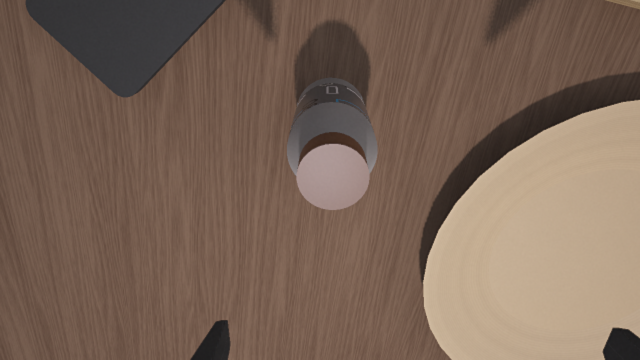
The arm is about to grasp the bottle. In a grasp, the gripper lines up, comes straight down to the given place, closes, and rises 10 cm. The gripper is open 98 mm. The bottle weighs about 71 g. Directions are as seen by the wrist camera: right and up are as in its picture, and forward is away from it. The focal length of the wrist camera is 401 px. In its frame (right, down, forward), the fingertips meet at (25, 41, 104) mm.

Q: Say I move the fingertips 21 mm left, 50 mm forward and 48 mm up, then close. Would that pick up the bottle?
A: Yes.

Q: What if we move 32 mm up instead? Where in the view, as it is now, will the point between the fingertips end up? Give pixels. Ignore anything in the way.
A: (417, 212)
